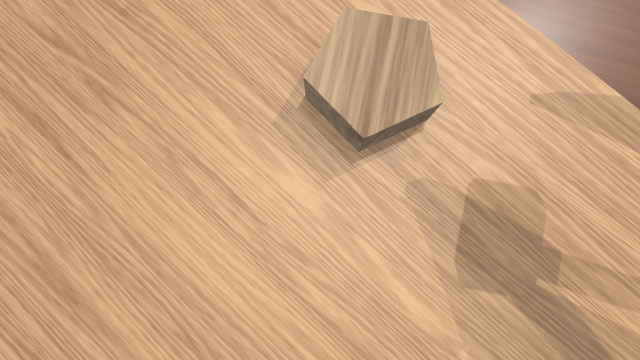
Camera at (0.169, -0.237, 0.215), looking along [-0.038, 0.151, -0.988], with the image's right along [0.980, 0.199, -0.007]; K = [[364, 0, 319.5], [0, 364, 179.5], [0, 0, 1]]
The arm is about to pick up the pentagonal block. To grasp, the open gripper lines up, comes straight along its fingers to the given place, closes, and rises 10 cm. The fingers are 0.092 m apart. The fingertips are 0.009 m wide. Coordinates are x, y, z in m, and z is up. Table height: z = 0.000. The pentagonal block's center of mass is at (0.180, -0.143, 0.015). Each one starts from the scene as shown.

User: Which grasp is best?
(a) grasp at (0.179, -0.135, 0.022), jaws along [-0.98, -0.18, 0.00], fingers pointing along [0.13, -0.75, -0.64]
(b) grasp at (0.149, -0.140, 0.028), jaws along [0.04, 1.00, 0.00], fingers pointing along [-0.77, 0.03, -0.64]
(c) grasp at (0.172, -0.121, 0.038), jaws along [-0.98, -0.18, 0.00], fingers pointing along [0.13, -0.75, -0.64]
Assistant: (a)

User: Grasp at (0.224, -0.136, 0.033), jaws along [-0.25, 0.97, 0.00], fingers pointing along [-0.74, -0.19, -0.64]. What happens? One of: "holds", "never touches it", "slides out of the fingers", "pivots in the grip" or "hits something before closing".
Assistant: never touches it

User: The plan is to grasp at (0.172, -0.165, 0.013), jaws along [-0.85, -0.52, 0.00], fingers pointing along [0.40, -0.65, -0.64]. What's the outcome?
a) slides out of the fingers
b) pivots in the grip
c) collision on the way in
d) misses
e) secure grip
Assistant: c

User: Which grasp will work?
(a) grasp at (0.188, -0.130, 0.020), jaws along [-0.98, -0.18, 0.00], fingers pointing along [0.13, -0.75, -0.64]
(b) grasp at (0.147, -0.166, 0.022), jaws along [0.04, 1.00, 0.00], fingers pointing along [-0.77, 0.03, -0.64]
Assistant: (a)

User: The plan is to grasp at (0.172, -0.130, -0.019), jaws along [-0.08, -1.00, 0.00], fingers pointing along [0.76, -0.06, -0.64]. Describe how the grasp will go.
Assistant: A finger hits the table on the way in.
